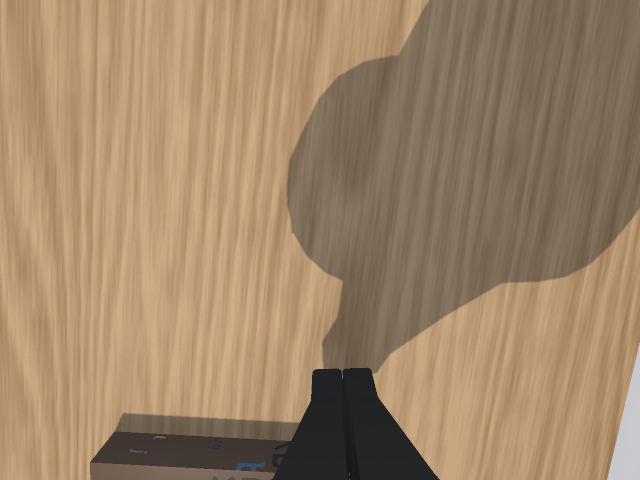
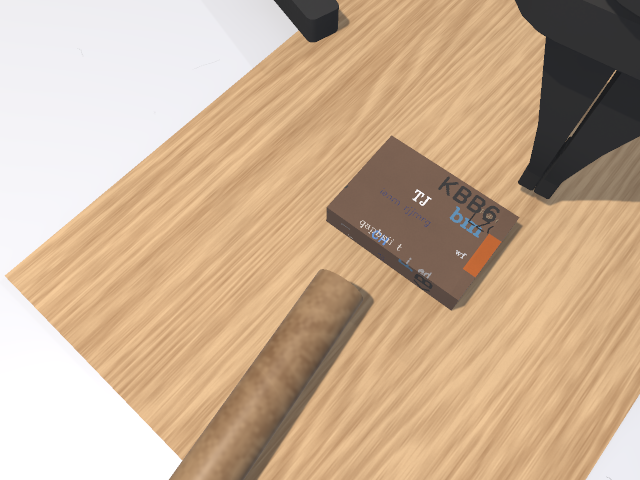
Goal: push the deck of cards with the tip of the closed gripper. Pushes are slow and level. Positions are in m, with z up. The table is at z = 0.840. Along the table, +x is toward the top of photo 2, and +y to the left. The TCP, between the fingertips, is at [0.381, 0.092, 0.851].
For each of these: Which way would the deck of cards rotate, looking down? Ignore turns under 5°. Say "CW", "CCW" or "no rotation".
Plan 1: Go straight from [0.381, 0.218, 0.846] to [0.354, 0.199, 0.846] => CCW
